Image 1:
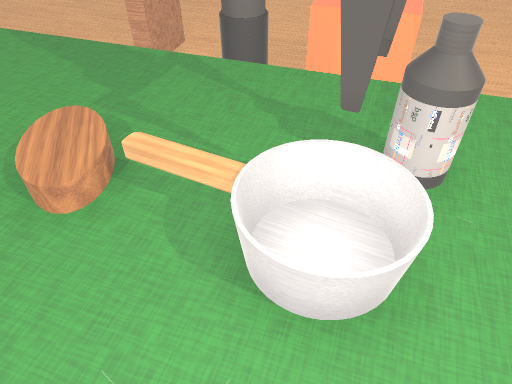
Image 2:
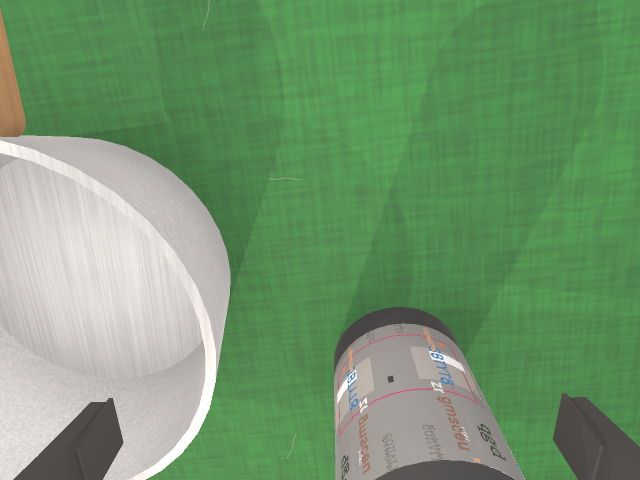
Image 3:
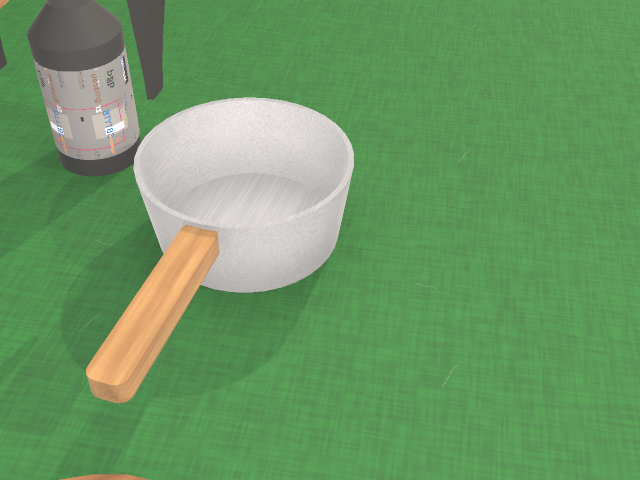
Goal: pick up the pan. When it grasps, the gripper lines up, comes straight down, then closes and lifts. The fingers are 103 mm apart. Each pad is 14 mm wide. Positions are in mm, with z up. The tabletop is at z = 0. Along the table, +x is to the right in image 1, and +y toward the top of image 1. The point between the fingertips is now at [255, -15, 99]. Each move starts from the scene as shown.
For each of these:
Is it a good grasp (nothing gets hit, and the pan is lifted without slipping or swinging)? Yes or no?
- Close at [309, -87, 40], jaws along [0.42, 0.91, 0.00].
No
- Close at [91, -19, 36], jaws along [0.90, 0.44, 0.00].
No
